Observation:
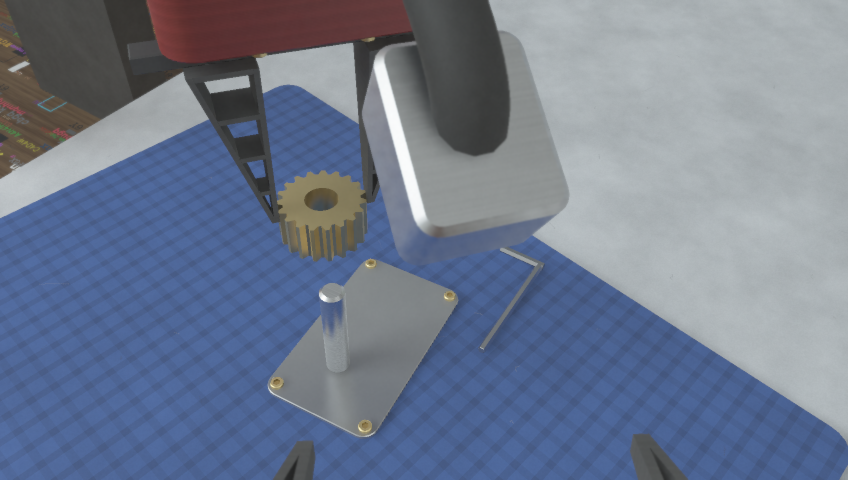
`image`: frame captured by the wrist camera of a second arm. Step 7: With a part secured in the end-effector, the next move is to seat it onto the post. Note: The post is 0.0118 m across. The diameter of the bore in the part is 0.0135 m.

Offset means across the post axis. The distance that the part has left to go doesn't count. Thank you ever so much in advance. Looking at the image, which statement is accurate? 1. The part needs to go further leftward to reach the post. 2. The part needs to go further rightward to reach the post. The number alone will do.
2
